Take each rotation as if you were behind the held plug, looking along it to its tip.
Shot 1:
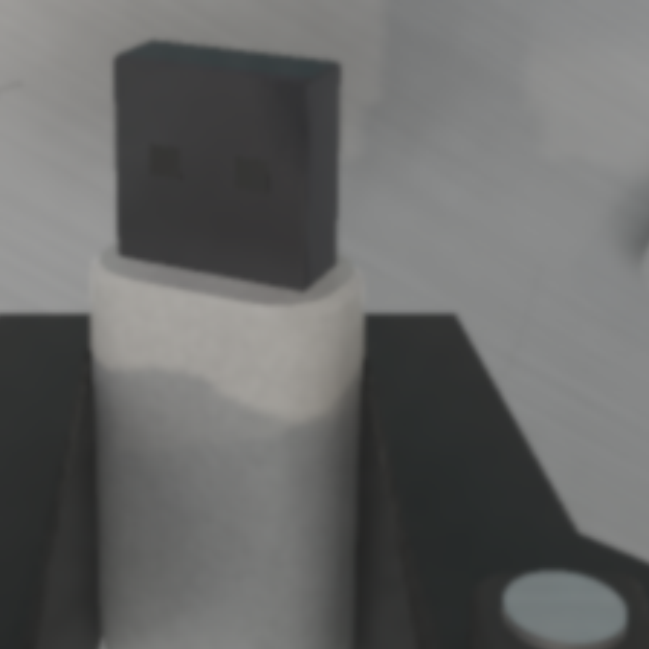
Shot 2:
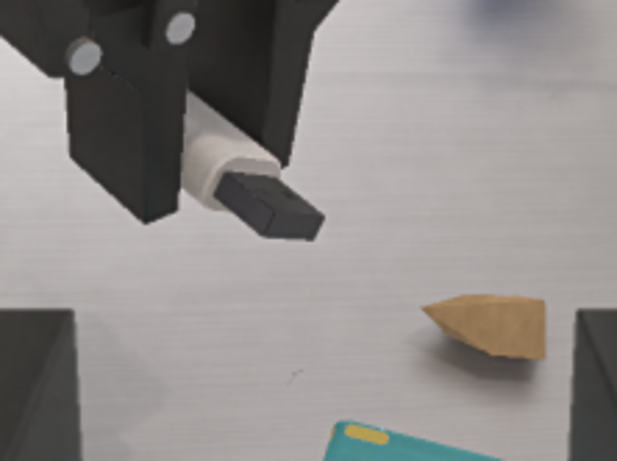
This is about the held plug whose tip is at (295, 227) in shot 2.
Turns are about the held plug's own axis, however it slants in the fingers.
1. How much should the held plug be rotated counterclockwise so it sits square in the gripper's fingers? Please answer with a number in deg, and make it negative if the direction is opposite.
-27
